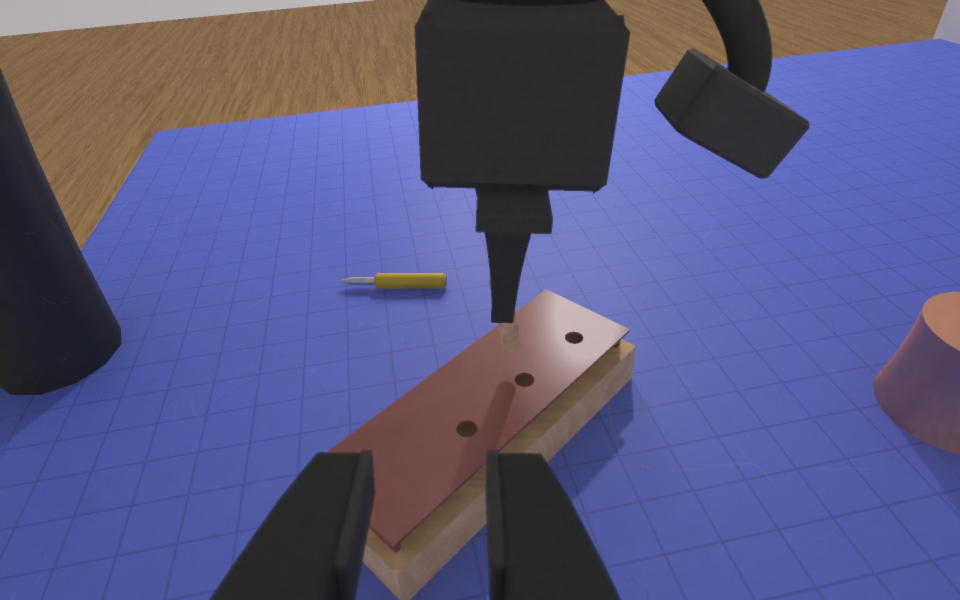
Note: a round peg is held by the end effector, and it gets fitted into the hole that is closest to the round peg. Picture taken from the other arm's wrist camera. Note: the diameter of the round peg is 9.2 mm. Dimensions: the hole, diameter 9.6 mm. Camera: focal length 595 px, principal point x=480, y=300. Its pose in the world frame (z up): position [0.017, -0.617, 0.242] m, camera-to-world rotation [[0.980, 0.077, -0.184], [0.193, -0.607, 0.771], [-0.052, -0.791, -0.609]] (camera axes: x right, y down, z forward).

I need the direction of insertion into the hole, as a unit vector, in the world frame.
[0.00, 0.00, -1.00]
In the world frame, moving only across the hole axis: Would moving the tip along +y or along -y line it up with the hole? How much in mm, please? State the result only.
-y, 10 mm
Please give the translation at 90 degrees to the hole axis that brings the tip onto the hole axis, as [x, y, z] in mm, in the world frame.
[7.3, -10.1, 0.0]
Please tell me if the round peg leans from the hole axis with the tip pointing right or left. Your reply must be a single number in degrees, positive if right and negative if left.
+7
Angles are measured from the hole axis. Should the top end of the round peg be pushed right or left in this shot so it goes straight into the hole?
Right.
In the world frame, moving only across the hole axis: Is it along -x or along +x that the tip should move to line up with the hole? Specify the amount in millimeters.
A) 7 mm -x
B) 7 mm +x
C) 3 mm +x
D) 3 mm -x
B
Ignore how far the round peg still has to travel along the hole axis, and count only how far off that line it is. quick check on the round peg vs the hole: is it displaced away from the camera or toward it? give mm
away from the camera, 11 mm
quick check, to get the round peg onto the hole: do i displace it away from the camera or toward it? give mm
toward the camera, 11 mm
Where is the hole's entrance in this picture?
x=524, y=379
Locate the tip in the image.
x=512, y=346
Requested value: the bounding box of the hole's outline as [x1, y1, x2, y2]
[514, 372, 534, 386]
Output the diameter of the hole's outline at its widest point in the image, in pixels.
20 px
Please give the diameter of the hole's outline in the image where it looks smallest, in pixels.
14 px
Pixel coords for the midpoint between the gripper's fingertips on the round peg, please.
x=501, y=305
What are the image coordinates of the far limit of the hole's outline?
x=524, y=372
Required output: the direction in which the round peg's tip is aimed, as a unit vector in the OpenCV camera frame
[0.17, 0.75, 0.64]
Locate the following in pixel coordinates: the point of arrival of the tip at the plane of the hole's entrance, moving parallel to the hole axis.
x=512, y=363
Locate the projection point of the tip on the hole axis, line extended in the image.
x=524, y=361
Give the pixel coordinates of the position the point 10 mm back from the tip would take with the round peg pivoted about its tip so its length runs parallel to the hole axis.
x=511, y=330
